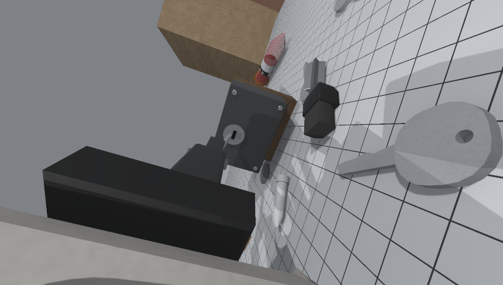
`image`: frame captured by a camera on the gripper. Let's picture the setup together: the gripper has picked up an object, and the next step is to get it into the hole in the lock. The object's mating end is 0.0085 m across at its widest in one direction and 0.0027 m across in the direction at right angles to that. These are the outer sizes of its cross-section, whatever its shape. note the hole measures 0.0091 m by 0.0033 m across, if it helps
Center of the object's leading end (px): (229, 136)
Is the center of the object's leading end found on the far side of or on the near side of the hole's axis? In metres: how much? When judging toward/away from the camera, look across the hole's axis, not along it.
0.000 m
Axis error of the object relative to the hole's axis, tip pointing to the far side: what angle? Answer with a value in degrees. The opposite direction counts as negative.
-4
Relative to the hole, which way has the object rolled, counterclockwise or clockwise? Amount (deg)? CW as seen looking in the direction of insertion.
Hard to tell from this view: probably between 13° clockwise and 15° counterclockwise. A closer look or another angle would help.
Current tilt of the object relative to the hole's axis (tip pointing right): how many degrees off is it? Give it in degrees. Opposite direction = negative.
+13
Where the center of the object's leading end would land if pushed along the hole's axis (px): (230, 133)
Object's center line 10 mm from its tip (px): (226, 141)
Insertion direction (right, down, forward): [-0.02, -0.41, 0.91]
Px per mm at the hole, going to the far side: 1.0
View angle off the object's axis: 30°
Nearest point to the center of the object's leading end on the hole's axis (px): (233, 137)
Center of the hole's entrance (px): (233, 135)
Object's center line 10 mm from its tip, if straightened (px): (228, 141)
